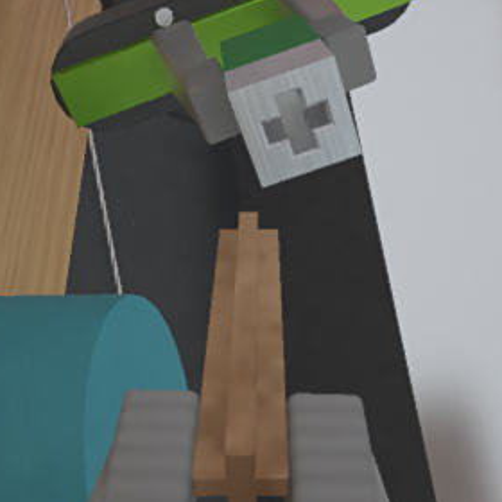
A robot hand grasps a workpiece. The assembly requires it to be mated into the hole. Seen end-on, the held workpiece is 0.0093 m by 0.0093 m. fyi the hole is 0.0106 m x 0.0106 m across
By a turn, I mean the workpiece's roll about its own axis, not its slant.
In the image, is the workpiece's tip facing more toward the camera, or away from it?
away
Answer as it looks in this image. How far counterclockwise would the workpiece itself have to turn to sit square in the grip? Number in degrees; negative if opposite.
-3
